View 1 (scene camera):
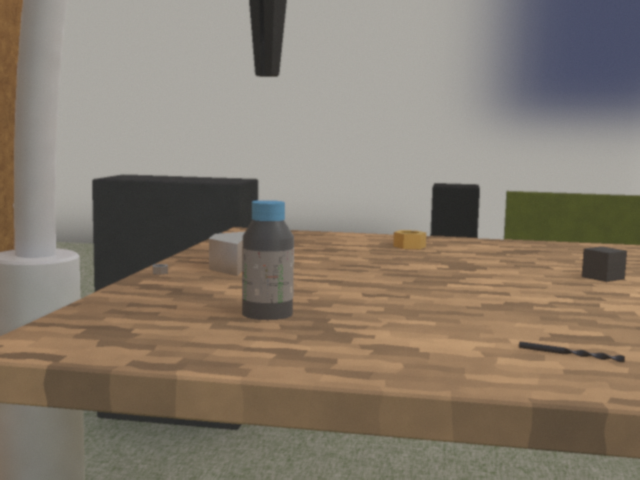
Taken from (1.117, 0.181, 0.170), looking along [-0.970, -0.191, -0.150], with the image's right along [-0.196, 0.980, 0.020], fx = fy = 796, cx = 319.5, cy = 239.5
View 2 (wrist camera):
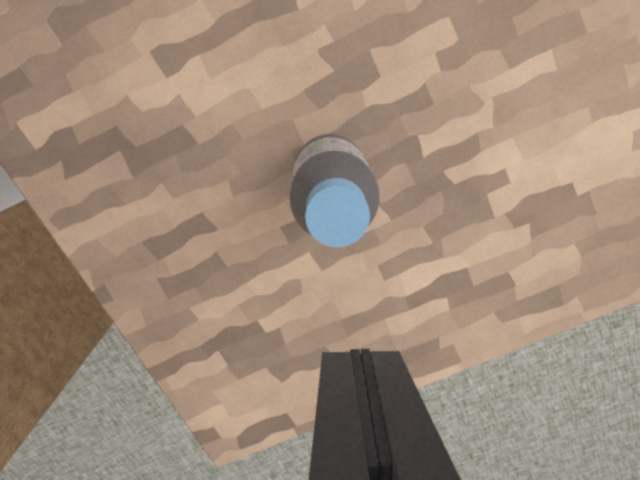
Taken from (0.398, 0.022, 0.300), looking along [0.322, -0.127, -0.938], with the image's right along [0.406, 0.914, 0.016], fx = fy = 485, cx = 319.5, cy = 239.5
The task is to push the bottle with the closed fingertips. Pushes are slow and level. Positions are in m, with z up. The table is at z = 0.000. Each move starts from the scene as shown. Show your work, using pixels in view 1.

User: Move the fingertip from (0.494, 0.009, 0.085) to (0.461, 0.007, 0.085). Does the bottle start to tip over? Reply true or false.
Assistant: Center of mass: (267, 265)
Path: (261, 222) to (268, 217)
The push is 0.085 m up, and the edge of the base is 0.022 m past the center of mass.
Tipping takes table friction over about 0.3, and most tables have more.
Answer: true

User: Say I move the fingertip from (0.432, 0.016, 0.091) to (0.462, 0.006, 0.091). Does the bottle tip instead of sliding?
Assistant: Center of mass: (267, 265)
Path: (287, 207) to (267, 210)
The push is 0.091 m up, and the edge of the base is 0.022 m past the center of mass.
Tipping takes table friction over about 0.2, and most tables have more.
Answer: Yes
